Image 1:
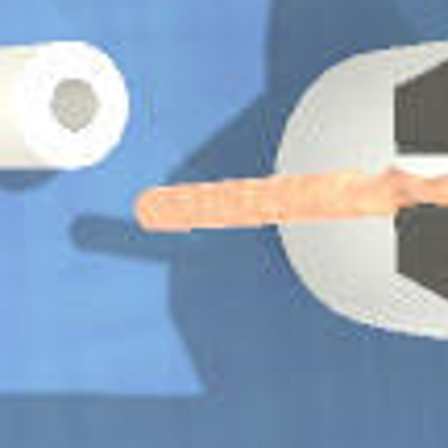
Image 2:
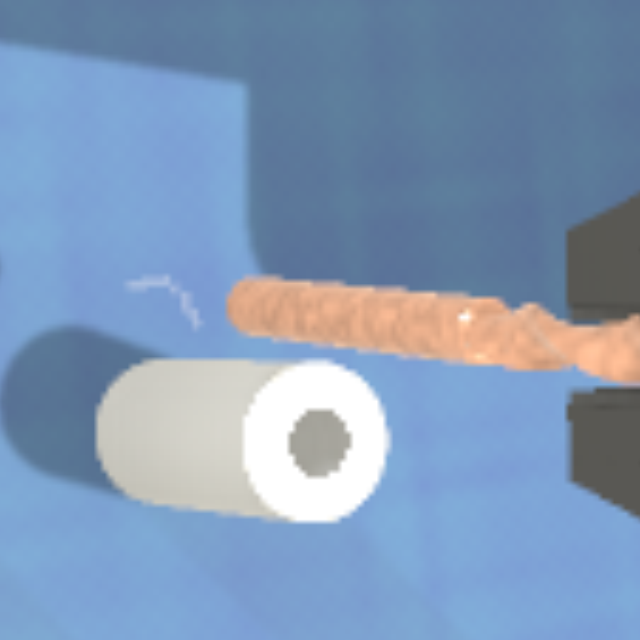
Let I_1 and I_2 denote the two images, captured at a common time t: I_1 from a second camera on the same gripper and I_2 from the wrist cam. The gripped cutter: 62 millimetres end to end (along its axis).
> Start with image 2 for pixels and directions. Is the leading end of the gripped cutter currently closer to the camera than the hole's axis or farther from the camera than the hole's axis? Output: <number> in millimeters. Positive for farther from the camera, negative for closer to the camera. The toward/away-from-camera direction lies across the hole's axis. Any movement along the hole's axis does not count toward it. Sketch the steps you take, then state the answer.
Image 2: leading end at [250, 306], hole at [319, 442]
Image 1: leading end at [151, 209], hole at [74, 104]
Let g be the gap along the axis, d the offset away from image 2's camera, and s the offset downward in image 2
s ≈ -8.6 mm
In image 2 it looks -4.9 mm out along the axis: 0.49 g + 0.87 d + 0.05 s = -4.9
In image 1 it looks 5.9 mm out along the axis: 0.49 g - 0.87 d + 0.08 s = 5.9
Solving: g = 2.2 mm, d = -6.4 mm
Answer: -6.4
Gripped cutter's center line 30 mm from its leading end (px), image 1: [373, 193]
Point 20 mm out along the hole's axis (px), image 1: [207, 98]
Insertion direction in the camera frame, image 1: [-0.66, -0.01, 0.75]
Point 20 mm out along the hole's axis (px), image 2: [487, 454]
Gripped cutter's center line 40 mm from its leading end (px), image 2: [618, 346]
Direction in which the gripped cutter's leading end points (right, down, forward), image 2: [-0.59, -0.07, 0.81]
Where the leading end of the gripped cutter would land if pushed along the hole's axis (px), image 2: [234, 306]
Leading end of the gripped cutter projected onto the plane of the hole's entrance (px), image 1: [138, 209]

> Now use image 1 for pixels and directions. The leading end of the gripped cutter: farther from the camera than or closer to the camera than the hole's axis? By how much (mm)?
Farther, 6.0 mm

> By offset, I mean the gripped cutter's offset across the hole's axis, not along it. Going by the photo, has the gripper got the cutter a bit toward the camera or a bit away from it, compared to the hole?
A bit away from the camera, 6.0 mm.
